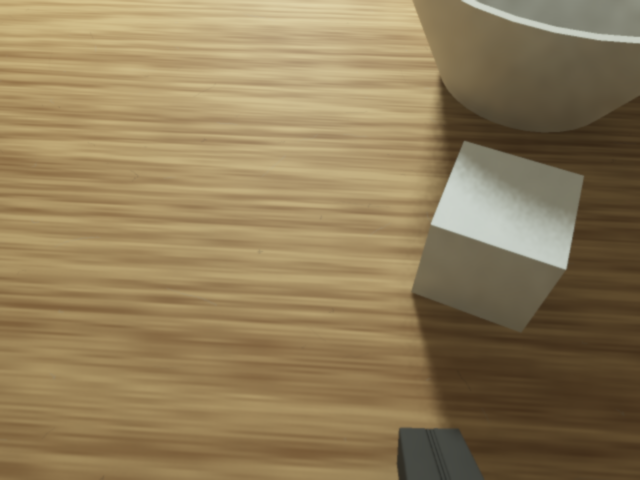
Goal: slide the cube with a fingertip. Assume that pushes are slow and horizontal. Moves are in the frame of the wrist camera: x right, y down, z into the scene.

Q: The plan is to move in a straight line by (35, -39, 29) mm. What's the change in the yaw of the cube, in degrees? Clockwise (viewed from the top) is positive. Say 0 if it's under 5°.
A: -19

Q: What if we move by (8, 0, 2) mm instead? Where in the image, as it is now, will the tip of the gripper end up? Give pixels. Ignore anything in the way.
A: (453, 444)
